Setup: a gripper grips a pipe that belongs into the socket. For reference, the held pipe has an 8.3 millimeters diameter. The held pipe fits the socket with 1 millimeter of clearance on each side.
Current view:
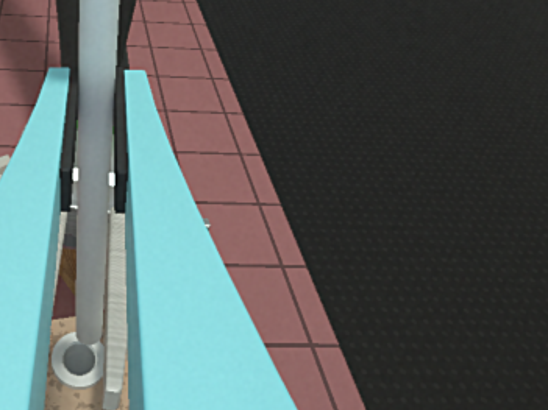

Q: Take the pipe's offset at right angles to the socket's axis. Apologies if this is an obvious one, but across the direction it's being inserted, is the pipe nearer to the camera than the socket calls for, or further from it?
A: further
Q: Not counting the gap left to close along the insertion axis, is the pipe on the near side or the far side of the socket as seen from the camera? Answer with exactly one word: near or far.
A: far
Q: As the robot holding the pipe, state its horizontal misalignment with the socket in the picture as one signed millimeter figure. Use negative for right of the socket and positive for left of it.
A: -2 mm
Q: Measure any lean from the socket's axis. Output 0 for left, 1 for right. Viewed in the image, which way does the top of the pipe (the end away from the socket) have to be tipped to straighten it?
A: 1
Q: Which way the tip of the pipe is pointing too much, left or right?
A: It points too much to the right.
